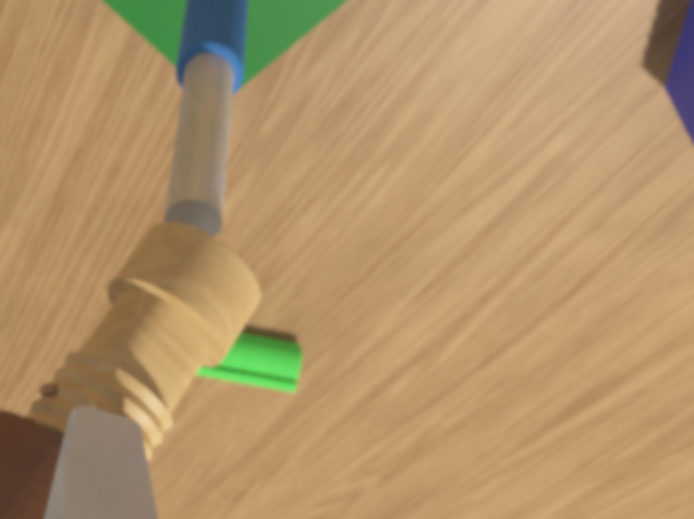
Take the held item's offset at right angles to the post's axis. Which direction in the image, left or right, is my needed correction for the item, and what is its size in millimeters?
Left, 2.5 mm

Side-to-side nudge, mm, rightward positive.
-2.5 mm

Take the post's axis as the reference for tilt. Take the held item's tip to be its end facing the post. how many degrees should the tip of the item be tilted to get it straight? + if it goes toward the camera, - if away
-15°

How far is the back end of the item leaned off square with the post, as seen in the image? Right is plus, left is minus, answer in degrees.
-25°

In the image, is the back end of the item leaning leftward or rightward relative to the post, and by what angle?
Leftward, 25°

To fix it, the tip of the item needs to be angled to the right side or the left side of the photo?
It needs to be angled to the left side.

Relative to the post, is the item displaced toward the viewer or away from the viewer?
Away from the viewer

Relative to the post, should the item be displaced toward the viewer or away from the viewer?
Toward the viewer

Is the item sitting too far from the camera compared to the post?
Yes
